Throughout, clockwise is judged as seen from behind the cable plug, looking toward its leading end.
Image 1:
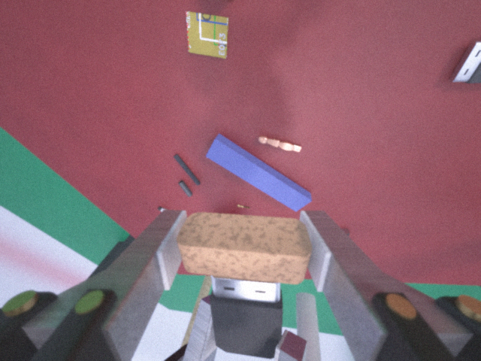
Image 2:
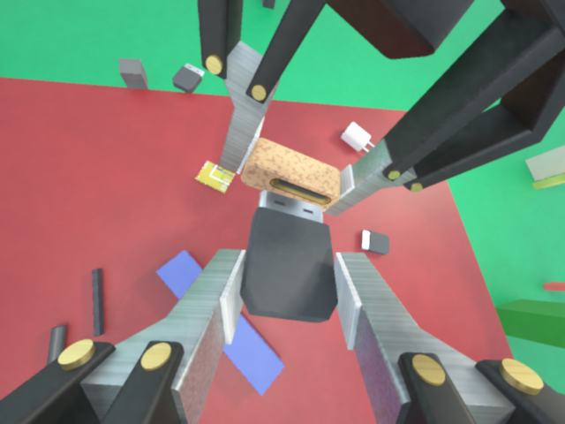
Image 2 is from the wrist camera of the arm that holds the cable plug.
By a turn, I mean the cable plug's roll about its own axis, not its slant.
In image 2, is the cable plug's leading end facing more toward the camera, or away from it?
away
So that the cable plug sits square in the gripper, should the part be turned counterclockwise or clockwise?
counterclockwise
